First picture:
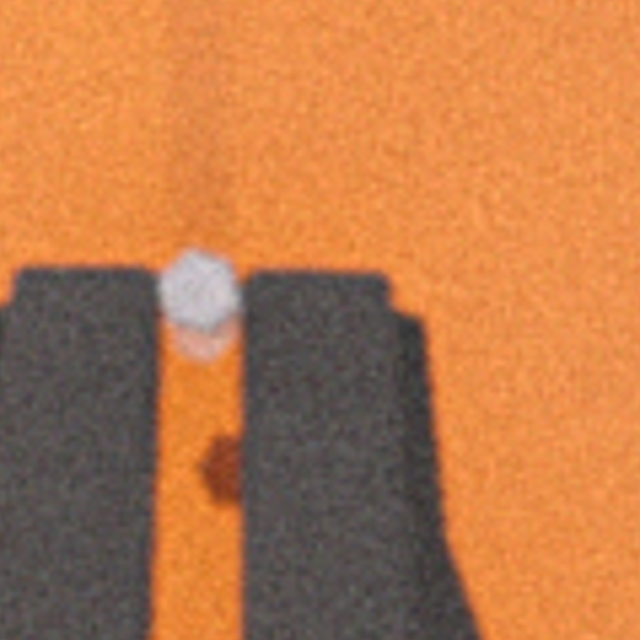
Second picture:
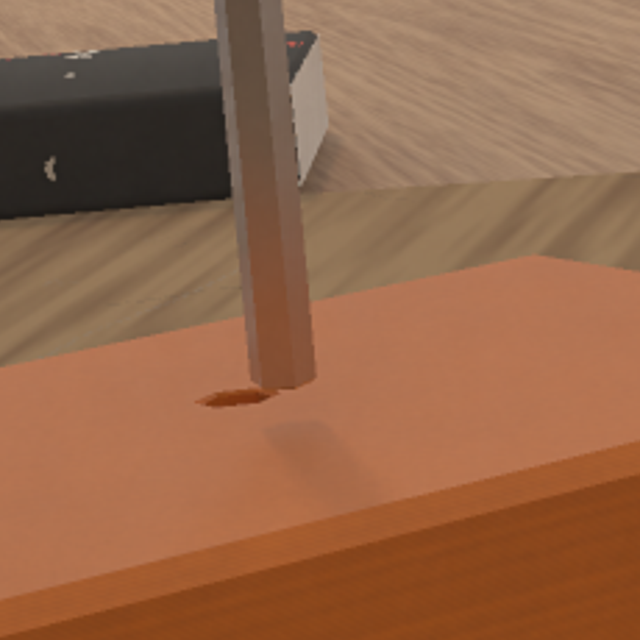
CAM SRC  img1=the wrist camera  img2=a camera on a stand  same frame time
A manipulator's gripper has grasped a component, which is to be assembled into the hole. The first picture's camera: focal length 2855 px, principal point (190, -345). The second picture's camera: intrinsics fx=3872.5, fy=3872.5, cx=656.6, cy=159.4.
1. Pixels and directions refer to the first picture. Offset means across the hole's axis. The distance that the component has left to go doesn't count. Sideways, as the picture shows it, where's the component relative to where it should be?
Too far left
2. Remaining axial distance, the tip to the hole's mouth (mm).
2.4 mm
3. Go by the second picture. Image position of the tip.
(283, 382)
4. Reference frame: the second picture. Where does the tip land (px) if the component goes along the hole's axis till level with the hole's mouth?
(287, 419)
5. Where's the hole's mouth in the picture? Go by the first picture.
(235, 471)
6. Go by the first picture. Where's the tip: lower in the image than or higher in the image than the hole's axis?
Higher
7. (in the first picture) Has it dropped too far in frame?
No
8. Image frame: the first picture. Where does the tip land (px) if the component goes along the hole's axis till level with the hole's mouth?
(202, 326)
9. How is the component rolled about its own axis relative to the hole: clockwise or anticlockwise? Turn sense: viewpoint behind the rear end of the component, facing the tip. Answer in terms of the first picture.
Clockwise
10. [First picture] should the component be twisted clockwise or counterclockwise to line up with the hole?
counterclockwise
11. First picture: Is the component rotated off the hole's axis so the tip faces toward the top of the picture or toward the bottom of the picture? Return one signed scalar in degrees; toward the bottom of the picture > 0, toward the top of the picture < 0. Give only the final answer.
+6
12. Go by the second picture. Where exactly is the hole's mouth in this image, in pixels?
(237, 397)
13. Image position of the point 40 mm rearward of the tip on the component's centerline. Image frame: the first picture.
(201, 297)
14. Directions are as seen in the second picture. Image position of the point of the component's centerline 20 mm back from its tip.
(254, 71)
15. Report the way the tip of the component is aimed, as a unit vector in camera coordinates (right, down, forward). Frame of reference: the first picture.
[0.01, 0.27, 0.96]
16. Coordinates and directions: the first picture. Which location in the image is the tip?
(202, 329)
